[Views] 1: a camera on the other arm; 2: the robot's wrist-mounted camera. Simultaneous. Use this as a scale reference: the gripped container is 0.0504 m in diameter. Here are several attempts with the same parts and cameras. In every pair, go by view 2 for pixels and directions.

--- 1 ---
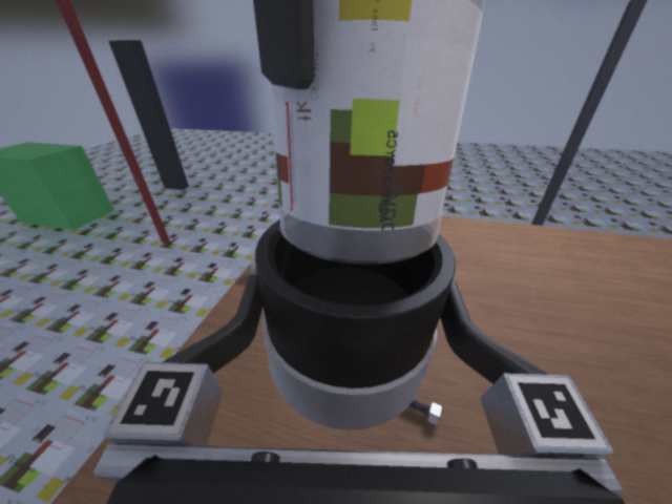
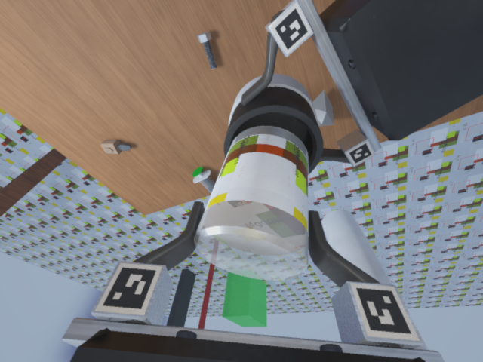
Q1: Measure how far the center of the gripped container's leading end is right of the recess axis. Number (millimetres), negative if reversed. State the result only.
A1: -2.6
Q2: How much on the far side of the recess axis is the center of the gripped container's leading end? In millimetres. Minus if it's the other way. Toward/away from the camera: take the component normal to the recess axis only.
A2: 0.7

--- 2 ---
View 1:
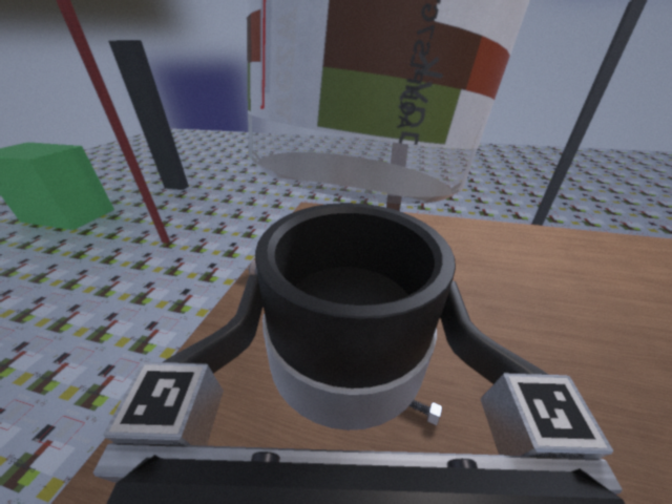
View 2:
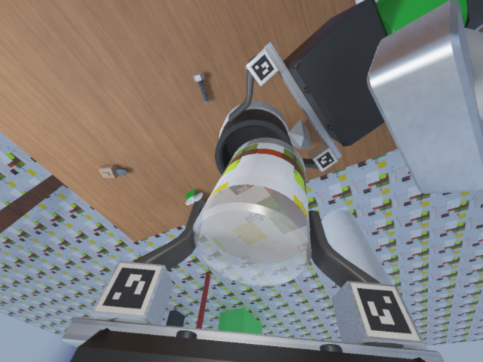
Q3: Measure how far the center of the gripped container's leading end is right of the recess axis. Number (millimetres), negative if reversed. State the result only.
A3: 9.5
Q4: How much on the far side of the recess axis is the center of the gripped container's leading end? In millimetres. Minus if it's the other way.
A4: -4.5

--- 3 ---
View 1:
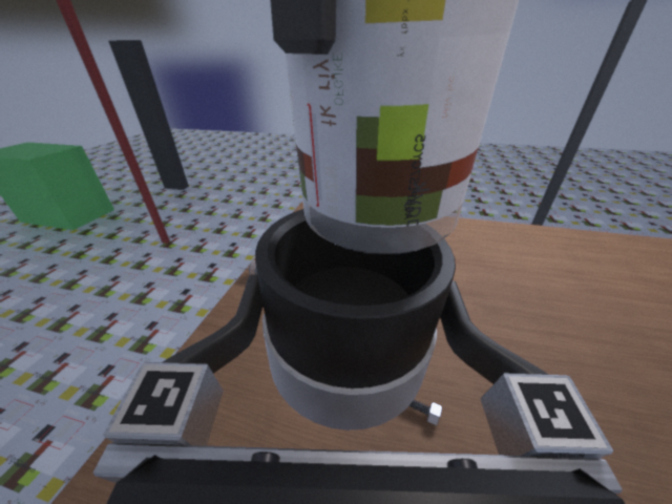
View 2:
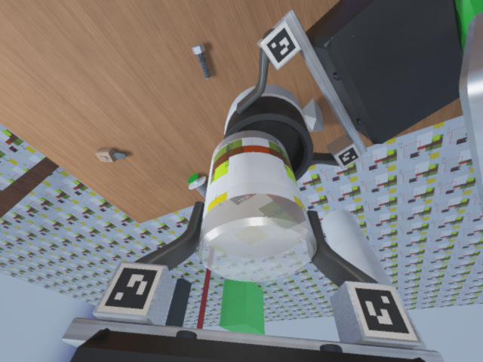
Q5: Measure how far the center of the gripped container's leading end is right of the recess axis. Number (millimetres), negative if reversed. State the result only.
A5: -11.5
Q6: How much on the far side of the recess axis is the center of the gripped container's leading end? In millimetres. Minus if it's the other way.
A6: -1.5

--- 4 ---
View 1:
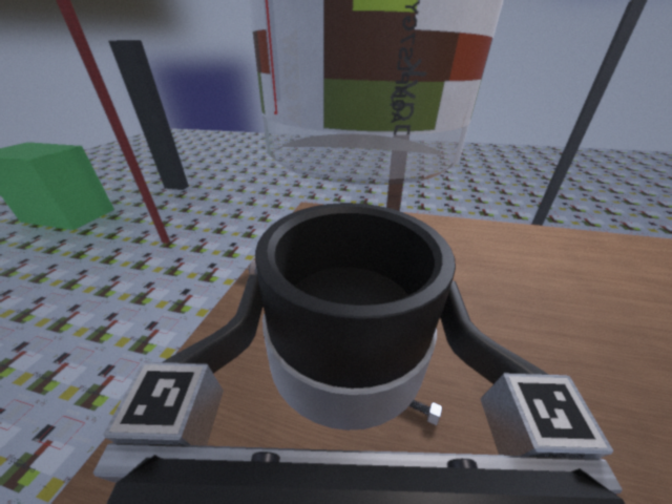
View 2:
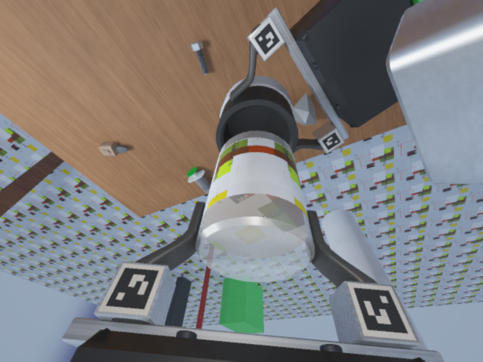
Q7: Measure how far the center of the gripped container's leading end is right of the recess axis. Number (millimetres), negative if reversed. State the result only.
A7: 0.0
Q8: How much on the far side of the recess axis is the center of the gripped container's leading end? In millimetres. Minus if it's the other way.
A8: 0.0

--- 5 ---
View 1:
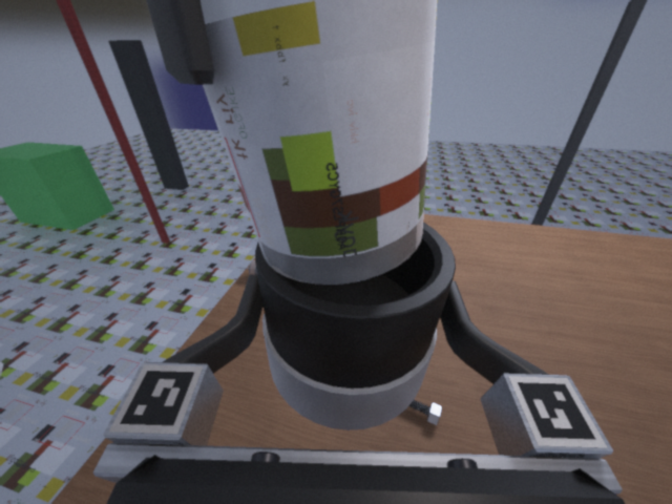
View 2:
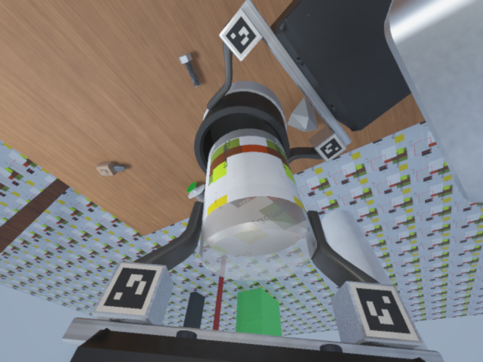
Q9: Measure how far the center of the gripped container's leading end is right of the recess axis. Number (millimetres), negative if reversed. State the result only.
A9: 4.0
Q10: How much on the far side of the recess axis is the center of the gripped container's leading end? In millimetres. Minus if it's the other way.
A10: 2.3

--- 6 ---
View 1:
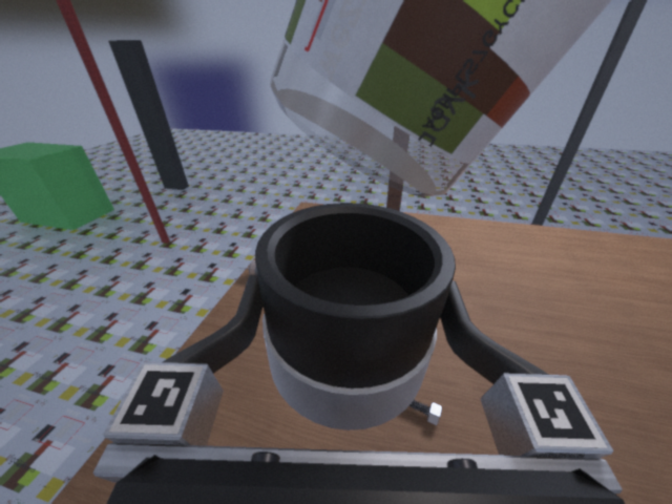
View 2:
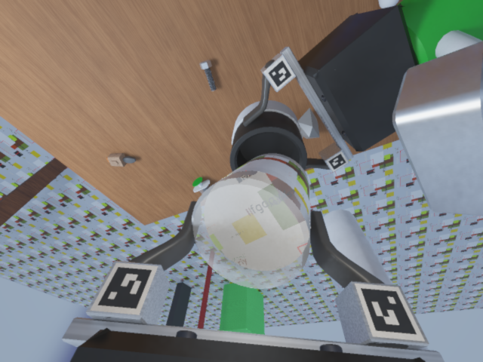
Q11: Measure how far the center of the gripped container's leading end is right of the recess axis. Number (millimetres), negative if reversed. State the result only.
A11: 2.4
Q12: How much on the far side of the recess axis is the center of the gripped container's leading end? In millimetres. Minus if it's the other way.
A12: -1.3
